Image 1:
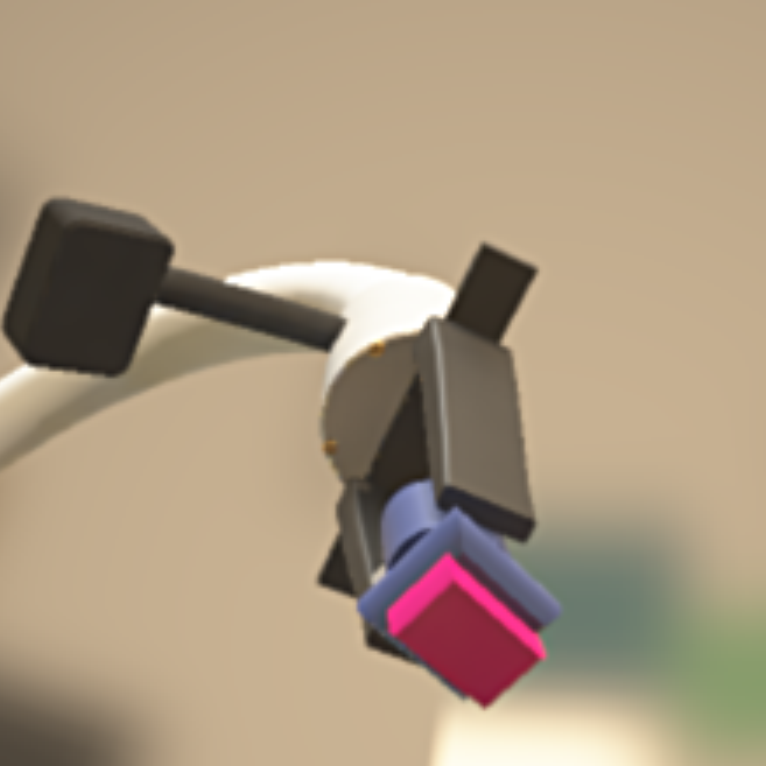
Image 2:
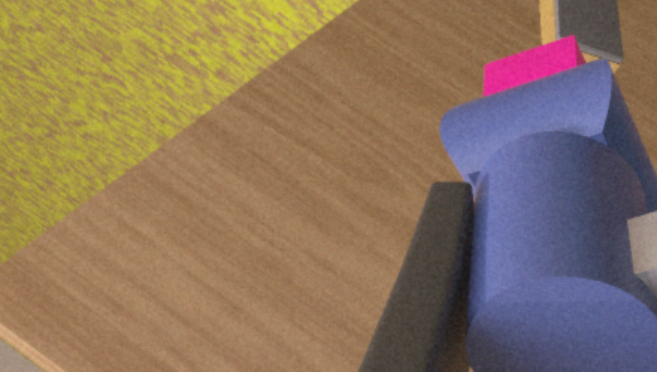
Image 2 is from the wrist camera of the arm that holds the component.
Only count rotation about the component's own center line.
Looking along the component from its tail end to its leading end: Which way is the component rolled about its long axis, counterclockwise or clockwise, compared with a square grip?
Counterclockwise
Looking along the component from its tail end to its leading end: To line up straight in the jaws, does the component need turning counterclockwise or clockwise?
Clockwise
